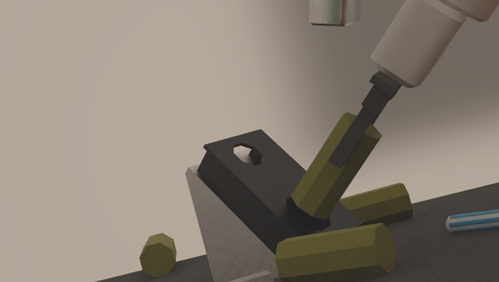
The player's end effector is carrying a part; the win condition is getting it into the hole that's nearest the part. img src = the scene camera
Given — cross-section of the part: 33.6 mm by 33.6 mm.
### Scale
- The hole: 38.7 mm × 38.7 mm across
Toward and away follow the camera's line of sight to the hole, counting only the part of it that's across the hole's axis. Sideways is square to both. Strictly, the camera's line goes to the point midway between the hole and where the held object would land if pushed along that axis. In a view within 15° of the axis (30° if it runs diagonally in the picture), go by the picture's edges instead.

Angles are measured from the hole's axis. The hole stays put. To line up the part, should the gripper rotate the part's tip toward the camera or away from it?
Rotate the tip 11° away from the camera.
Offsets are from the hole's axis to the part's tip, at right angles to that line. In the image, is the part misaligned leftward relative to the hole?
Yes
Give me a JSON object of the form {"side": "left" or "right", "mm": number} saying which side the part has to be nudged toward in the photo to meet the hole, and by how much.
{"side": "right", "mm": 1.8}
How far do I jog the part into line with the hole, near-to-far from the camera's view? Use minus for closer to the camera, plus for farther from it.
+4.1 mm
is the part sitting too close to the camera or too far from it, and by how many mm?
too close to the camera, 4.1 mm
